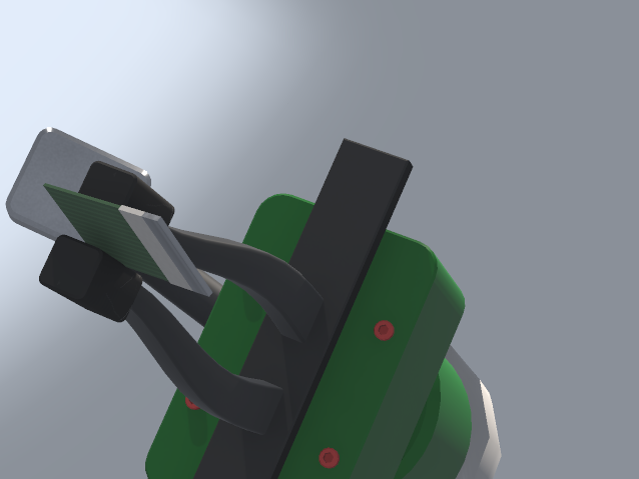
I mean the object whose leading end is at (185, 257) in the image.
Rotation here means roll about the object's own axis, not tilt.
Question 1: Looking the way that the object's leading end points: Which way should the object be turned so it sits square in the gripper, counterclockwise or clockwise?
clockwise
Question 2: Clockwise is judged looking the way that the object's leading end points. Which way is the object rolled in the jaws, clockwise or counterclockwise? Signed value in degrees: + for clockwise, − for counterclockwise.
-21
